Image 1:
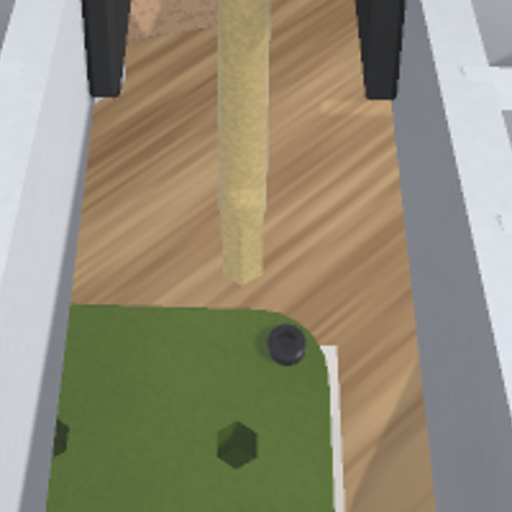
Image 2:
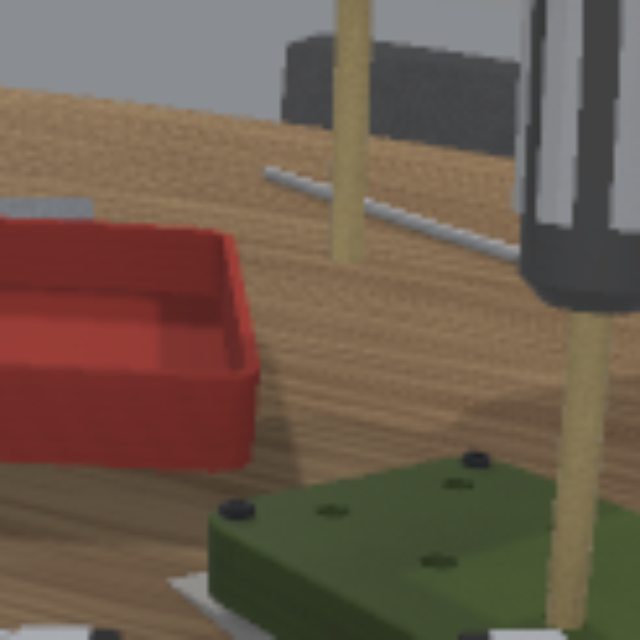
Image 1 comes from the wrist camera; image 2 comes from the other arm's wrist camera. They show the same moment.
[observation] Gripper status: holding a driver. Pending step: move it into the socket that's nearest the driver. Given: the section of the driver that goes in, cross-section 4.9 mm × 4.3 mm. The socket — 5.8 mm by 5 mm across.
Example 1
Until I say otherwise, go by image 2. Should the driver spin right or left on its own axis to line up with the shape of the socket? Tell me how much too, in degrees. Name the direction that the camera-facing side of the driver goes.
Left, 1°
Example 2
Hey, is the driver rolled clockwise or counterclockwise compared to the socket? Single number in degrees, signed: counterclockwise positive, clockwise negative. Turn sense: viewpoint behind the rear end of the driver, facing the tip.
1
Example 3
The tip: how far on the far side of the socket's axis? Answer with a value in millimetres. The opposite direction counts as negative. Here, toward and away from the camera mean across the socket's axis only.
1.2
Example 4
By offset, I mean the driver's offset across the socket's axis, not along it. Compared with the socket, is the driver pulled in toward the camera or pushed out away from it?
Pushed out
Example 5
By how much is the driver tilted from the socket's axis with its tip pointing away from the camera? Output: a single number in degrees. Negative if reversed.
0
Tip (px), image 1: [242, 266]
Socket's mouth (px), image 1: [236, 444]
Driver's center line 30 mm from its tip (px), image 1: [243, 67]
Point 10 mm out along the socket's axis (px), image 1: [236, 397]
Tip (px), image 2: [346, 261]
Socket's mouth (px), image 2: [333, 511]
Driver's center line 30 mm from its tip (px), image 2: [353, 45]
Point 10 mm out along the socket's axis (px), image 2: [335, 445]
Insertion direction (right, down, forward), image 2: [-0.02, 0.95, 0.32]
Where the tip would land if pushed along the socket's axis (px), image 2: [337, 509]
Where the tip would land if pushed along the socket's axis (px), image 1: [241, 455]
